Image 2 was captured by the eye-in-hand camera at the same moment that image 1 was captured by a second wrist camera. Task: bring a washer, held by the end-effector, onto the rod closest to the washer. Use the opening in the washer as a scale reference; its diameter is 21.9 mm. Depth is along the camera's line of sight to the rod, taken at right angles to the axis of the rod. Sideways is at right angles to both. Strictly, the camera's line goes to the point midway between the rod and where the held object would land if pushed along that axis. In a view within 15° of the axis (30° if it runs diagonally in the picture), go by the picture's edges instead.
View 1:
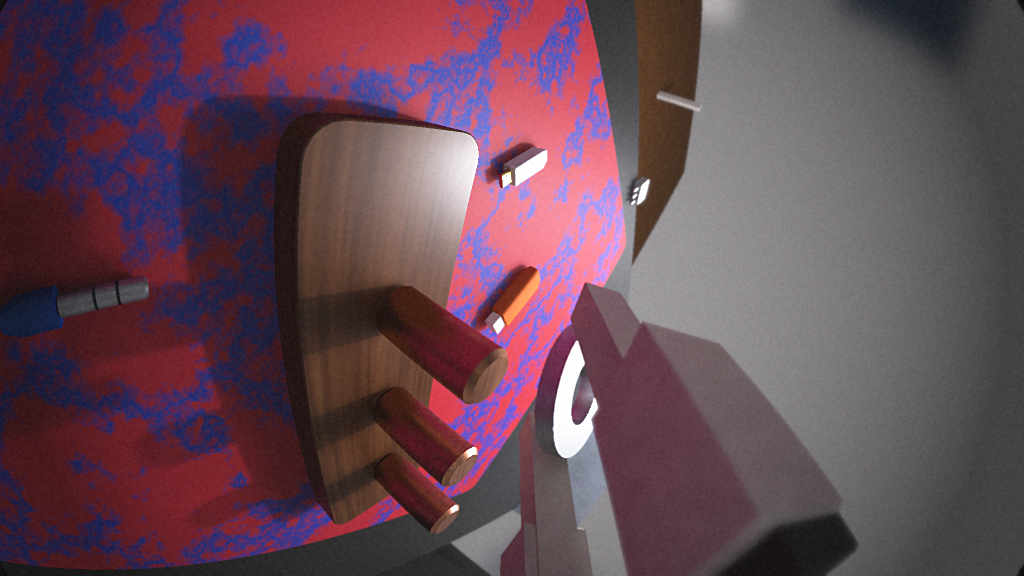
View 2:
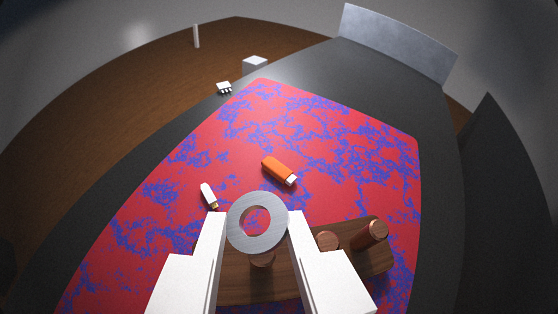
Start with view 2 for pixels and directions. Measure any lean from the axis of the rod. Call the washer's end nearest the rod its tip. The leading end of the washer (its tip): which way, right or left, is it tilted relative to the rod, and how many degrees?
Right, 21.7°

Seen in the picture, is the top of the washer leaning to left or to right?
left

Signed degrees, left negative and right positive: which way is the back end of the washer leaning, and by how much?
-21.7°

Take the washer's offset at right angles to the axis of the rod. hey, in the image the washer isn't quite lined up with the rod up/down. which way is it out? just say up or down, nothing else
up

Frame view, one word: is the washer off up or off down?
up

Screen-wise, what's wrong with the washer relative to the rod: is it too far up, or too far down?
It's too far up on the screen.

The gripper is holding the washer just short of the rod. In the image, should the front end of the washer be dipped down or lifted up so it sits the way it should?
down

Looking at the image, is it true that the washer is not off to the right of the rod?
Yes

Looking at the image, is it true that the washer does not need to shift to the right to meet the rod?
No

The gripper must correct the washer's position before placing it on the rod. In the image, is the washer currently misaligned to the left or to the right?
To the left
